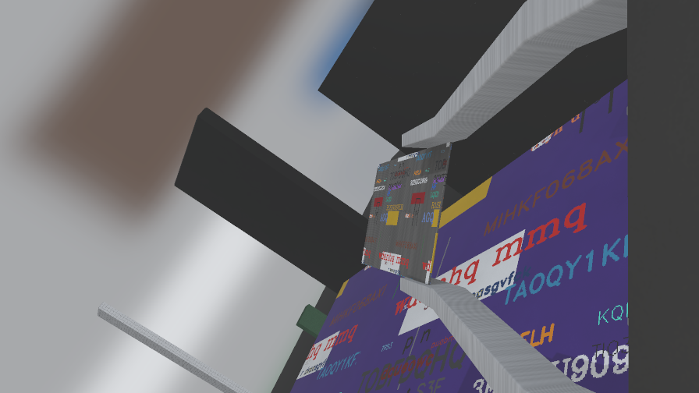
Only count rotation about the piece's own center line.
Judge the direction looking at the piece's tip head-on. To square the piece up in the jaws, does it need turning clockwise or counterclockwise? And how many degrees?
clockwise, 9°
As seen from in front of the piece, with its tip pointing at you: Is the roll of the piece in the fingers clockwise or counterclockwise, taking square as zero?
counterclockwise
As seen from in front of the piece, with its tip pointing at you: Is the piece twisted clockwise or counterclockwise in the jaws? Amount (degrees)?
counterclockwise, 9°
